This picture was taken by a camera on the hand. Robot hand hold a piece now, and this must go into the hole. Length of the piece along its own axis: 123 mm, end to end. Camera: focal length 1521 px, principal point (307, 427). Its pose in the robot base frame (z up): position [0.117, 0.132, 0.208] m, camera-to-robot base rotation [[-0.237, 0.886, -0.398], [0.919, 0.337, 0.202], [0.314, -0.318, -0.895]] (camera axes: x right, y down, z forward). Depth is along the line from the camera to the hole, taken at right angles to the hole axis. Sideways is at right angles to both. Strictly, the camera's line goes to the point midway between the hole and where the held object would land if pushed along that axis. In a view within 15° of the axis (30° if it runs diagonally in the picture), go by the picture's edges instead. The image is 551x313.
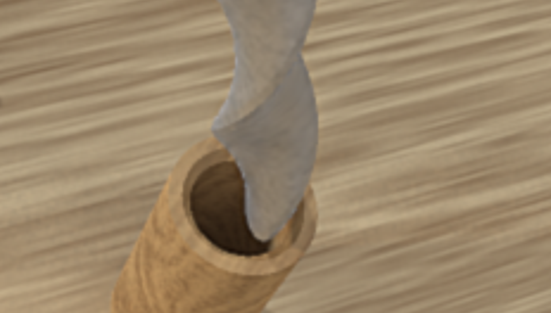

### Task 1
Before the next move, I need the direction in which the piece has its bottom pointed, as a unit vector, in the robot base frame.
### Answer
[-0.08, 0.30, -0.95]
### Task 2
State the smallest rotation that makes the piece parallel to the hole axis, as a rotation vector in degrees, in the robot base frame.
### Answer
[-18, -5, 0]
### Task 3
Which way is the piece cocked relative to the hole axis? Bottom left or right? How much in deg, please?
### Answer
Right, 16 degrees
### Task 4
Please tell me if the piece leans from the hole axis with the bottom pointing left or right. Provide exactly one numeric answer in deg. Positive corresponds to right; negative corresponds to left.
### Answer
16
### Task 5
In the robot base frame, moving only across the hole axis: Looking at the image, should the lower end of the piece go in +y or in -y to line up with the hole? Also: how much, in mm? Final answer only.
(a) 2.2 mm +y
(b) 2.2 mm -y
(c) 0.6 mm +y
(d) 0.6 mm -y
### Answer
b
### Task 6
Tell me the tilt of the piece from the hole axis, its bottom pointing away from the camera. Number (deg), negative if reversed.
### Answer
9
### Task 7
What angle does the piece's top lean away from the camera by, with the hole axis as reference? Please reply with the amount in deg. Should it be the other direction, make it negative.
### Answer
-9
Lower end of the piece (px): (268, 196)
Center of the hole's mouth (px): (244, 203)
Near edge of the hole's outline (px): (219, 243)
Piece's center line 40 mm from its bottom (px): (259, 13)
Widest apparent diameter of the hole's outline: 107 px
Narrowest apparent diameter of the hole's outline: 91 px
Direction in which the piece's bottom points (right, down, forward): [0.00, 0.33, 0.94]
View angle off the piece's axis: 28 degrees
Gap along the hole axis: 4.0 mm
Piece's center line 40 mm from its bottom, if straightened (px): (379, 23)
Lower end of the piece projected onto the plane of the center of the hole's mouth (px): (259, 210)
